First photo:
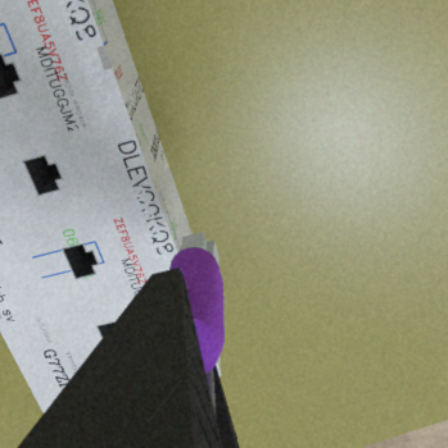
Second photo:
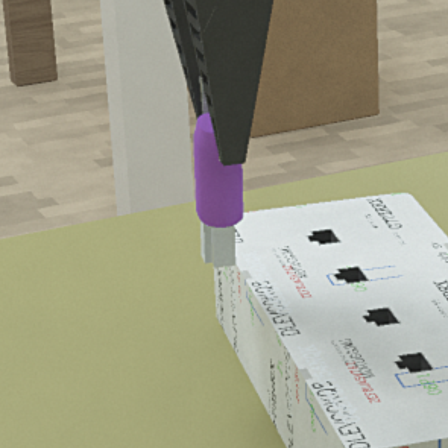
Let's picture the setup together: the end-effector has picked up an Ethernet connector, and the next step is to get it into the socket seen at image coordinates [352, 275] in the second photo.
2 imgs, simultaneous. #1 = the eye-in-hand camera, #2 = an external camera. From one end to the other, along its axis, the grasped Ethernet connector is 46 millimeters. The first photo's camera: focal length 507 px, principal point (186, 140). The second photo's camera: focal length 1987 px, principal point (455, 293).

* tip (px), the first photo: (198, 251)
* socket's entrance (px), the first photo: (79, 261)
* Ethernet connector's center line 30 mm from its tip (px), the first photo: (194, 306)
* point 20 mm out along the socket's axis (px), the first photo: (64, 300)
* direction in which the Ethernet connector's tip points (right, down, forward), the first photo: [0.06, -0.24, 0.97]
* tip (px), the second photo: (221, 257)
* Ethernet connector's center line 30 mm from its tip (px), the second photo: (218, 170)
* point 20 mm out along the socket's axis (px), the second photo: (351, 215)
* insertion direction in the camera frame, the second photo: [0.00, 0.91, 0.41]
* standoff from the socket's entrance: 11.9 mm
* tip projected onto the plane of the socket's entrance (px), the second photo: (223, 293)
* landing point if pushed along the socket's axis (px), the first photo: (198, 230)

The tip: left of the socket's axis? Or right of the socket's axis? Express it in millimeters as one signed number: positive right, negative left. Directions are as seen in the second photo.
-40.2

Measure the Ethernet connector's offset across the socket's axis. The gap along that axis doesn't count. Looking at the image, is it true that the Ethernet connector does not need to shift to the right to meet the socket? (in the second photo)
No

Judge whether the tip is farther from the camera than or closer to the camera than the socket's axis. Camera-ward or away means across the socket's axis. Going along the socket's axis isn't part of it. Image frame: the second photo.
closer

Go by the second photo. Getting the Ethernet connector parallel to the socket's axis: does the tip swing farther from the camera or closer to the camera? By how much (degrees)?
closer, 7°

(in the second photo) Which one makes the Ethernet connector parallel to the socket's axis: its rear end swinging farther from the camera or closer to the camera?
farther

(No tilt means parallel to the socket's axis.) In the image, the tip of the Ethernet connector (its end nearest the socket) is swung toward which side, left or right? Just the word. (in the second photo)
left

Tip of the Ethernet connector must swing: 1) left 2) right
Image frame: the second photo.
2
